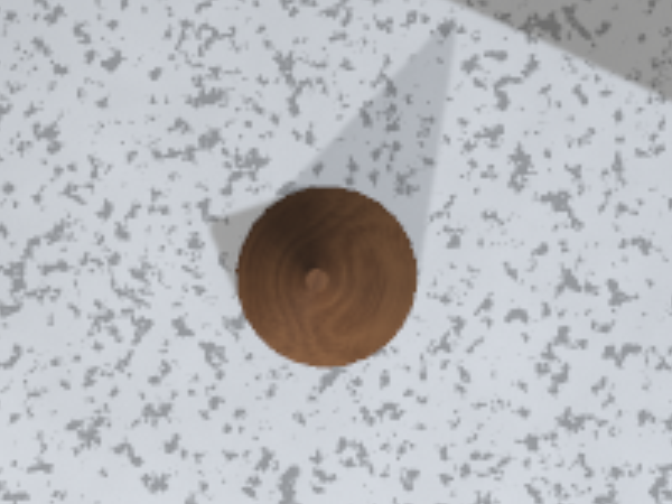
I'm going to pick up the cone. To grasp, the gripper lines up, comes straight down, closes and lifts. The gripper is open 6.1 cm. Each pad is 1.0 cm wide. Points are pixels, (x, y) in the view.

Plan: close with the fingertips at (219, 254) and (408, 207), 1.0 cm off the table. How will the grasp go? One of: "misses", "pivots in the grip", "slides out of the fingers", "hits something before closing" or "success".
slides out of the fingers
